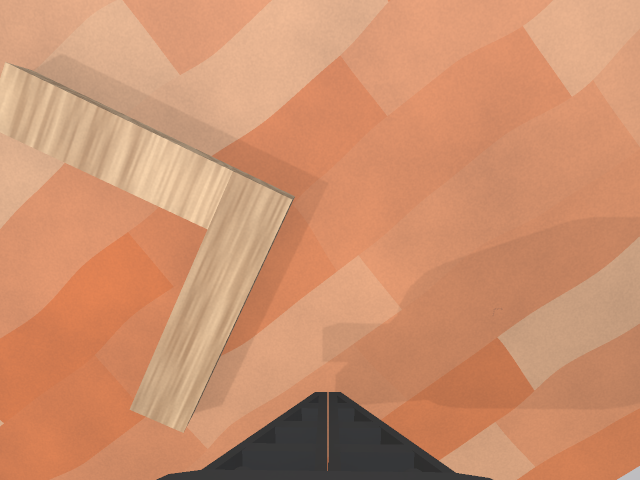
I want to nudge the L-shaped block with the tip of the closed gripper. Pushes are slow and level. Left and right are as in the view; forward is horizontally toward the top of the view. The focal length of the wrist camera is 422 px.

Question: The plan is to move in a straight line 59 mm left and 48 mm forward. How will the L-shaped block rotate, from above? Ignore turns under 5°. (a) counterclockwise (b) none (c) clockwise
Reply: c
